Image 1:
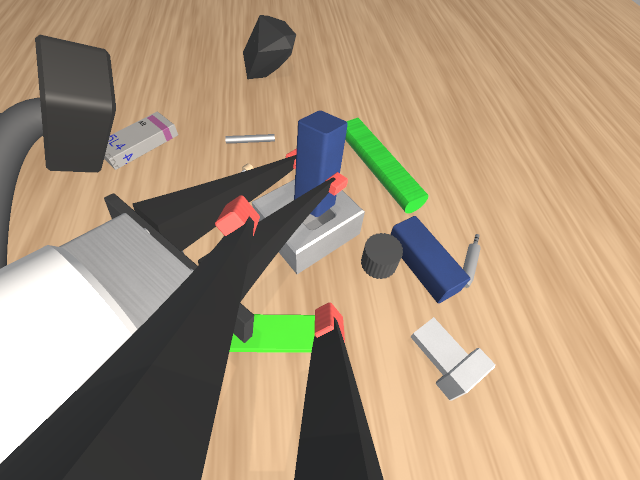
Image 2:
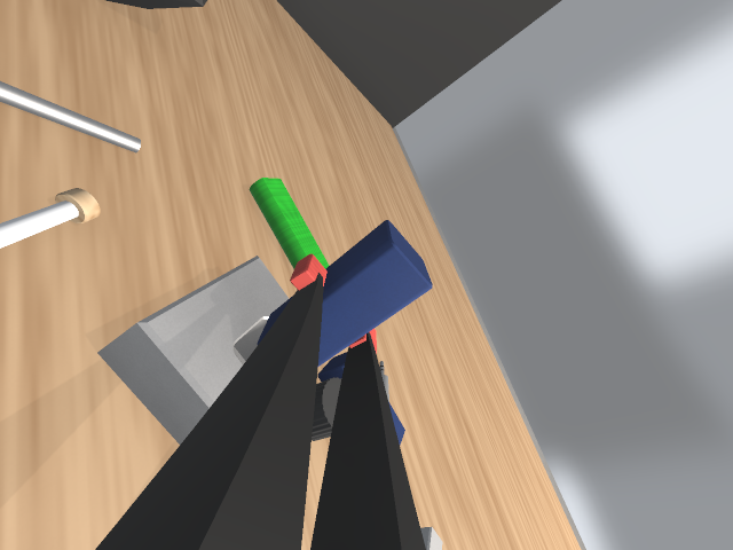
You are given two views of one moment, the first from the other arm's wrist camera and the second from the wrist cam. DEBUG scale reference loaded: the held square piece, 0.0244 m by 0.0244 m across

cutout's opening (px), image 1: [314, 212]
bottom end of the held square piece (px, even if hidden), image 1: [314, 203]
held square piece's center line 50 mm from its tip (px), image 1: [320, 145]
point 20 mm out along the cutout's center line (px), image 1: [314, 195]
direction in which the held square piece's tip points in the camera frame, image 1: [-0.09, 0.71, 0.70]
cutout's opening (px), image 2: [268, 352]
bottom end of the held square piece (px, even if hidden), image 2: [285, 345]
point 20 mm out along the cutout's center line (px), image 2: [299, 337]
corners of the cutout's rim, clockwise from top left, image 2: [231, 346], [267, 315], [298, 357], [269, 394]
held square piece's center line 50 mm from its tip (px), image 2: [373, 278]
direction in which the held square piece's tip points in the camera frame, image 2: [-0.76, 0.58, 0.30]
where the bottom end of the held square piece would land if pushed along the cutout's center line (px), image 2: [268, 353]
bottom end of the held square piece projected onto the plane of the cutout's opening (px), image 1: [314, 212]
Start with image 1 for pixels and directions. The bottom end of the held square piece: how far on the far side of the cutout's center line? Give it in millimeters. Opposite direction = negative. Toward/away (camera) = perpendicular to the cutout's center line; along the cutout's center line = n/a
-0.3
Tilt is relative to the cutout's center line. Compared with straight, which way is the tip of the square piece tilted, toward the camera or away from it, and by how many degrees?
Toward the camera, 11.6°
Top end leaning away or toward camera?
away
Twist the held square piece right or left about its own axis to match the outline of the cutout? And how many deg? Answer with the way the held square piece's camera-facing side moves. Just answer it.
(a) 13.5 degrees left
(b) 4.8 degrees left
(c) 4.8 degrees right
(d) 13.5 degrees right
a
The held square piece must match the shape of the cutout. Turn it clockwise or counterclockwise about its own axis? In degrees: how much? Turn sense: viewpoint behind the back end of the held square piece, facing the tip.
clockwise, 13.5 degrees
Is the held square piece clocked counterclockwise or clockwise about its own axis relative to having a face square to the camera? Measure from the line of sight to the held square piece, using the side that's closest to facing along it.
clockwise
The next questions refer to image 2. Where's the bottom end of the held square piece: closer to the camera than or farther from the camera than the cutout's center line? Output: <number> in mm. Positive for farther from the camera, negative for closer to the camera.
-0.1
